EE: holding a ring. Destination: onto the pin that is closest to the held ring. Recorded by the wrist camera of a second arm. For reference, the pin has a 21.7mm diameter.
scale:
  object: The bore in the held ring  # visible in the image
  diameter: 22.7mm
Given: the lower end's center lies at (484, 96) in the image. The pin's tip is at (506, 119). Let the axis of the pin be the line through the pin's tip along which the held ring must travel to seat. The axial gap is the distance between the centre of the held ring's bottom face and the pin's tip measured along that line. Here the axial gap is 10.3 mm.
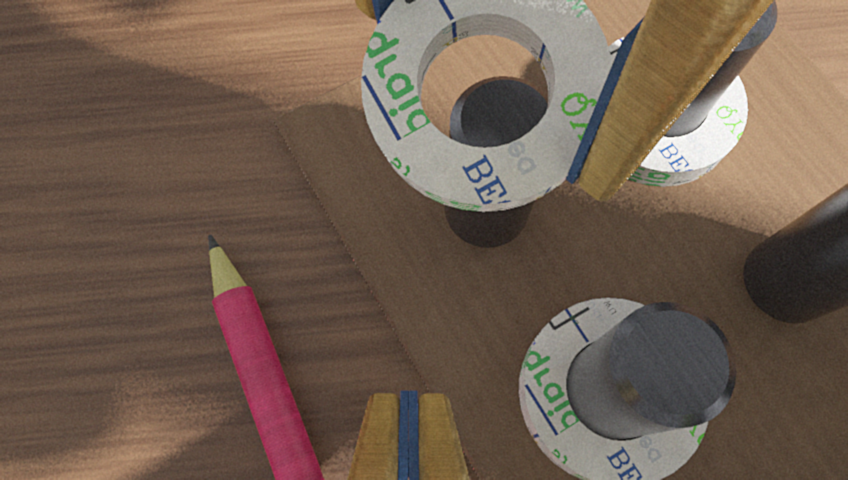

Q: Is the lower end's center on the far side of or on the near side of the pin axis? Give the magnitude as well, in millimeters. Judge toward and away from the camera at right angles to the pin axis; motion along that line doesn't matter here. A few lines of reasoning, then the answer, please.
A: Lower end at (484, 96), pin at (506, 119)
Gap along the axis ≈ 10.3 mm
Pushed straight on, it lands at (480, 124)
Its miss has a component of 9.0 px to the near side
Scale that way ≈ 4.63 px/mm
Offset = 9.0 / 4.63 = 1.9 mm
=> near side, 1.9 mm

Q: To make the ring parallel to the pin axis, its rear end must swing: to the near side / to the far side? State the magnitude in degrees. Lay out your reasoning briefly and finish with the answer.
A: If it were straight, the ring would be seen about 30° from end-on
It's seen about 16° from end-on
Its rear end leans 30 - 16 = 14° to the near side, so its lower end points to the far side
=> far side, 14 degrees

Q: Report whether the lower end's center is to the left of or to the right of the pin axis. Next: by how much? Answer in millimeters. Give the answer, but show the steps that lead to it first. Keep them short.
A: Lower end at (484, 96), pin at (506, 119)
Gap along the axis ≈ 10.3 mm
Pushed straight on, it lands at (480, 124)
Its miss has a component of 24.7 px left
Scale that way ≈ 5.22 px/mm
Offset = 24.7 / 5.22 = 4.7 mm
=> left, 4.7 mm
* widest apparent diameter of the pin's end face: 92 px
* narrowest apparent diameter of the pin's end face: 81 px
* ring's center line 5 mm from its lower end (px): (484, 88)
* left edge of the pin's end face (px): (461, 111)
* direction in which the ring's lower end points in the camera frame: [0.08, 0.09, 0.99]
